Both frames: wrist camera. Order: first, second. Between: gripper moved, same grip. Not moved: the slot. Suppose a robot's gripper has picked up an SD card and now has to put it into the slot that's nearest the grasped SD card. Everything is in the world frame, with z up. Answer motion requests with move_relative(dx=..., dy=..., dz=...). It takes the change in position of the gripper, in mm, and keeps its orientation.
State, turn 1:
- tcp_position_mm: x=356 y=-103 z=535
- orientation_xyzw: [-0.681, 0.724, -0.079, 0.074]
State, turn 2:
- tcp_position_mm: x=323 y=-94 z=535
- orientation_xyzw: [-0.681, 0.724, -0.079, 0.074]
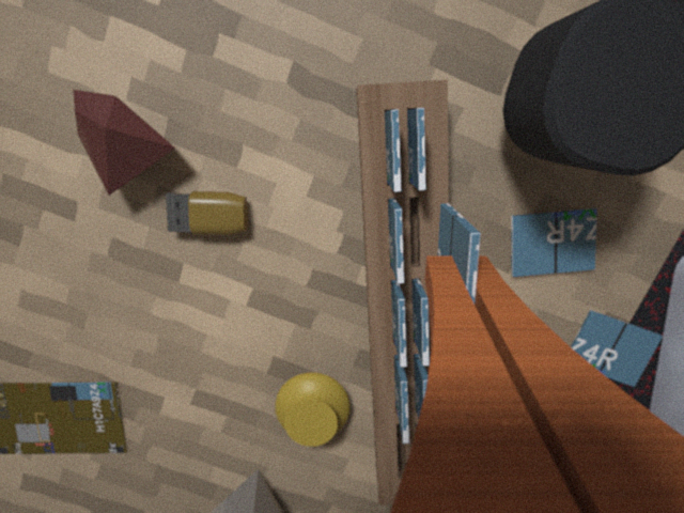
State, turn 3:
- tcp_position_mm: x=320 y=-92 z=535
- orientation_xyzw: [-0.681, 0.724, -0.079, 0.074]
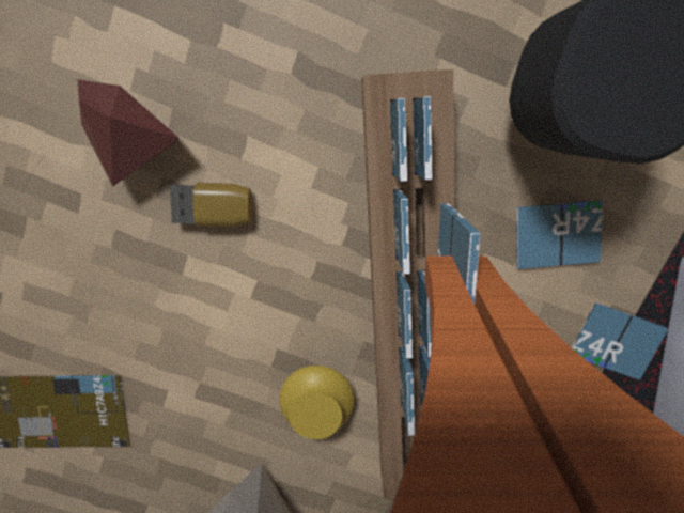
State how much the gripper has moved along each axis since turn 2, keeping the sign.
x=-3 y=2 z=0

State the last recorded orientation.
[-0.681, 0.724, -0.079, 0.074]
